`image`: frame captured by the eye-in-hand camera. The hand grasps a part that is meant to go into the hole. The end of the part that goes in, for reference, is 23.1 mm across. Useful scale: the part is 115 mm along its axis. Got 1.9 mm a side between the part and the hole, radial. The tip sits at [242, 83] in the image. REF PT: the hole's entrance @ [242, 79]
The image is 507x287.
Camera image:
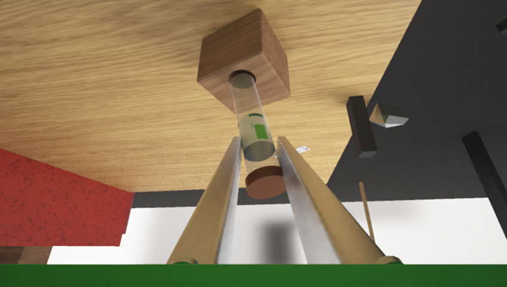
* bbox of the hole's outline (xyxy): [228, 69, 256, 88]
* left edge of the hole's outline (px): [228, 79]
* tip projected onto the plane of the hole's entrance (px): [242, 80]
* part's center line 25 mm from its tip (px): [246, 99]
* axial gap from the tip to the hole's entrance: 4.5 mm
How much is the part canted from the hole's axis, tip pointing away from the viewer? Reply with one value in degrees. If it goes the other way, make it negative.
16.6
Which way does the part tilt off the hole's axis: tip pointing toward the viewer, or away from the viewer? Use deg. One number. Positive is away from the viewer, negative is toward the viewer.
16.6
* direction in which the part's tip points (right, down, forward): [-0.17, -0.74, 0.65]
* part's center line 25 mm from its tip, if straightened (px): [241, 105]
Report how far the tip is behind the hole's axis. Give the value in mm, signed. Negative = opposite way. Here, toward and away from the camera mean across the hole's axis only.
0.3
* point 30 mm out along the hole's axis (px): [241, 105]
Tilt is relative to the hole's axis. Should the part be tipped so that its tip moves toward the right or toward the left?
Its tip should move toward the right.
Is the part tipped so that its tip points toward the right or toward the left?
Its tip points toward the left.
